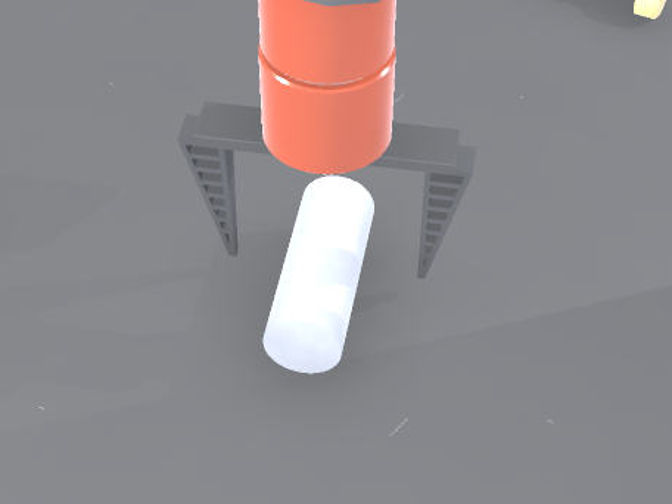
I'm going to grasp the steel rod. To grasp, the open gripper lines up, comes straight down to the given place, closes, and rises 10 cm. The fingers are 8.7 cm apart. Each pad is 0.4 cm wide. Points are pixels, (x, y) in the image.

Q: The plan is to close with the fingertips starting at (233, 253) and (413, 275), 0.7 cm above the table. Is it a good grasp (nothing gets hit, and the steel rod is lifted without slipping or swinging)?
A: Yes
